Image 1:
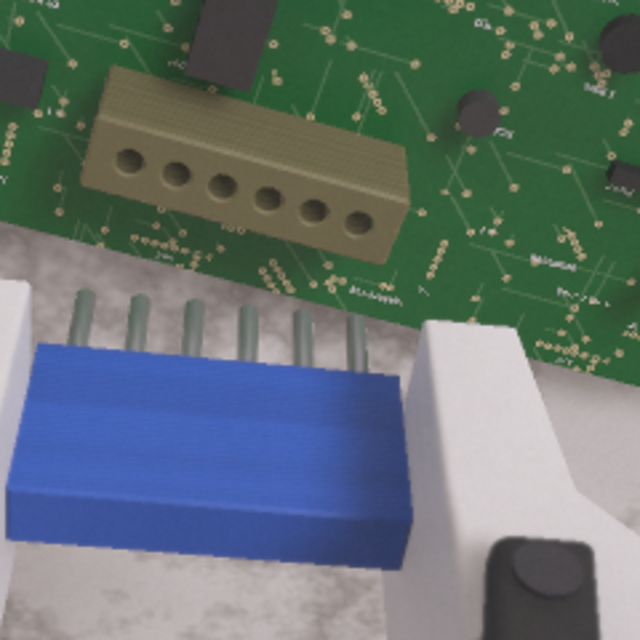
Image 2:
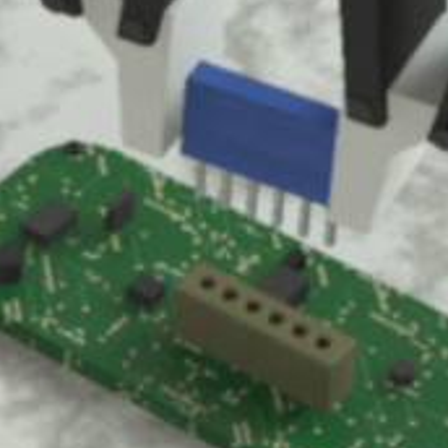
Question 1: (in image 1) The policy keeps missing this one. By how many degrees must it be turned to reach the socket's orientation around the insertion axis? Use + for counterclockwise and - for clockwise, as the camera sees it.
-10°
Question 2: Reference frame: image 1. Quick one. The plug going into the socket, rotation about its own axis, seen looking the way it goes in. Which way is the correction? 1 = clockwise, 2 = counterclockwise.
1
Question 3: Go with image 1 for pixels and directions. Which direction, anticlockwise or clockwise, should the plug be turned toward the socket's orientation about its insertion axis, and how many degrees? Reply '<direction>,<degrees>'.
clockwise,10
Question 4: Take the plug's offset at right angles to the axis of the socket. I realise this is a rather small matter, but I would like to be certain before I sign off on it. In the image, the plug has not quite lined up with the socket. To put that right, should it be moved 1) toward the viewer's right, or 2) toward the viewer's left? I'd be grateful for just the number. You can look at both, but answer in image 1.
1
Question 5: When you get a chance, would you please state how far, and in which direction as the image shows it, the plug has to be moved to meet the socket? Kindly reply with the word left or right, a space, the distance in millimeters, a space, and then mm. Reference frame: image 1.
right 1.2 mm
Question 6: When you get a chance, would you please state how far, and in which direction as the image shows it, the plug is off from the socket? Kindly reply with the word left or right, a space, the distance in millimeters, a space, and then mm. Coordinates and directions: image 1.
left 1.2 mm
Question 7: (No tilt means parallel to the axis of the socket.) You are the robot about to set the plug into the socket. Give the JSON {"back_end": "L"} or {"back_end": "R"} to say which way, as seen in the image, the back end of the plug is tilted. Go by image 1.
{"back_end": "R"}
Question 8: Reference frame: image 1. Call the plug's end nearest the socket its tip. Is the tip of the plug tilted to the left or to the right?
The tip is tilted to the left.
